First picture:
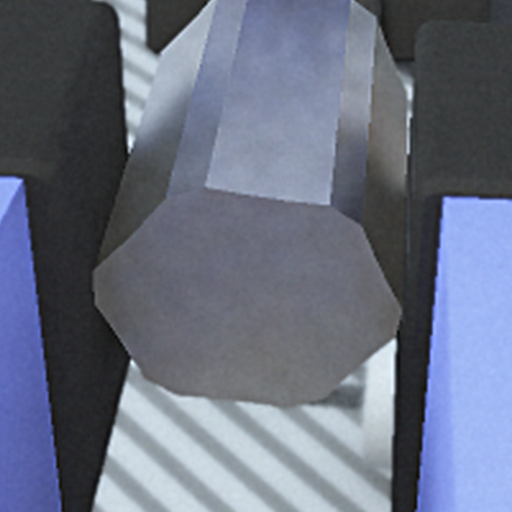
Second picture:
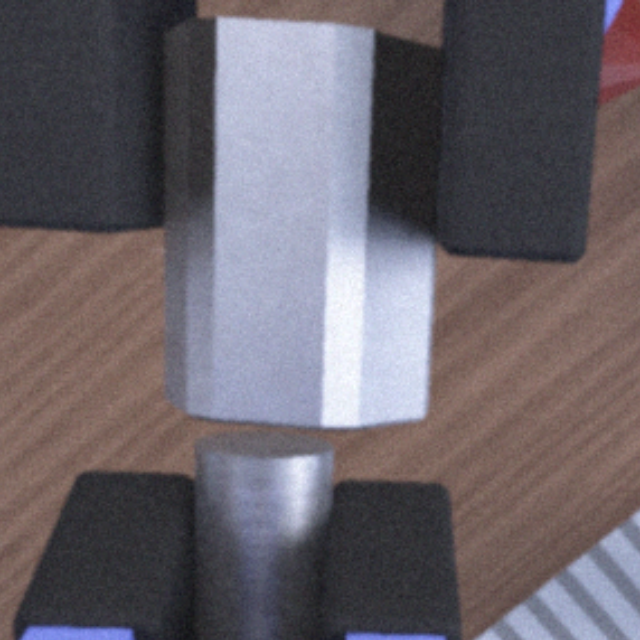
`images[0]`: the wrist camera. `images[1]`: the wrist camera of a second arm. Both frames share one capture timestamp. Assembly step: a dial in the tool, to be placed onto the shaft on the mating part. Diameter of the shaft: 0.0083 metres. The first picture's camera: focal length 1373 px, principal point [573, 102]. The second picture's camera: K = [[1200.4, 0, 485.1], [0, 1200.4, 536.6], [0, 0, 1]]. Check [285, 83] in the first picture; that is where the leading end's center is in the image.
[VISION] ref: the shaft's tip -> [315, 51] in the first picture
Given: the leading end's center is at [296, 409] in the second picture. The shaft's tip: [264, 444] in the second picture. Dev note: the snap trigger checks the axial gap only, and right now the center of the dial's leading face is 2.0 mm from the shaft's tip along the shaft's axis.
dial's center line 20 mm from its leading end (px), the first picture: [251, 291]
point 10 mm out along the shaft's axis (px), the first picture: [303, 137]
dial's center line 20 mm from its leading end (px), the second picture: [306, 62]
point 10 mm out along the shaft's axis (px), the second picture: [267, 275]
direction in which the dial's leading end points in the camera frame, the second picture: [-0.07, 0.97, 0.25]
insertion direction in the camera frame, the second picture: [-0.07, 0.96, 0.27]
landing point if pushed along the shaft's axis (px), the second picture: [296, 441]
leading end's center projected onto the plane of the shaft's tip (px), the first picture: [287, 67]
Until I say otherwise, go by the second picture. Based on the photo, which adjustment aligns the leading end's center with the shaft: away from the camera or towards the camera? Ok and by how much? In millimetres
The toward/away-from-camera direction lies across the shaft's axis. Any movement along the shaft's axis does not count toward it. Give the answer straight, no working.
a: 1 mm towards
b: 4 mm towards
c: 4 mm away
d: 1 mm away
a
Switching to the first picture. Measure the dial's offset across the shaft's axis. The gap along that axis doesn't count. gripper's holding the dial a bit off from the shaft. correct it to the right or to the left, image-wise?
to the right
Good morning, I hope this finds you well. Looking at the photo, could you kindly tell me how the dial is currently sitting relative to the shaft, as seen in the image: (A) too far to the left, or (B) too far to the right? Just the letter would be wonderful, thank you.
A
